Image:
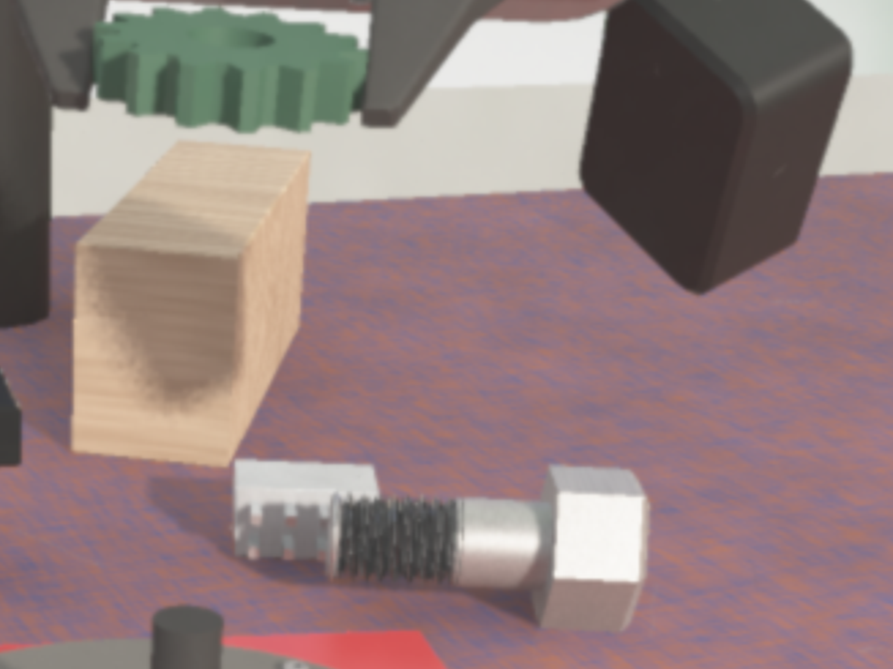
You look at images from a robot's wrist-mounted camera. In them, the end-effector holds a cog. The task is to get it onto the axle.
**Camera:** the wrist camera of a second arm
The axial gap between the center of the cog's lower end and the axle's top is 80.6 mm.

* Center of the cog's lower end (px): (226, 97)
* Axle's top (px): (187, 619)
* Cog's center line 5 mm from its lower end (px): (229, 60)
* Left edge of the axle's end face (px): (152, 617)
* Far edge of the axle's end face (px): (188, 605)
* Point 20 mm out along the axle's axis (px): (193, 502)
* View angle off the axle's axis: 67 degrees
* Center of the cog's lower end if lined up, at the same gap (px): (212, 97)
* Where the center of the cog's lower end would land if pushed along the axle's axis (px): (200, 617)

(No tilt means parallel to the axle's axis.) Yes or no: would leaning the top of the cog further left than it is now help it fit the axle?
yes

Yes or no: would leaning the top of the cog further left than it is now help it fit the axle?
yes

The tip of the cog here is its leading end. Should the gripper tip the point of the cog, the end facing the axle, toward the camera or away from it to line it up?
Toward the camera

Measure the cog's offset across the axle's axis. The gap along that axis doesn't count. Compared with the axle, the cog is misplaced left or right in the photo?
Right

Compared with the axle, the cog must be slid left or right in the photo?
Left
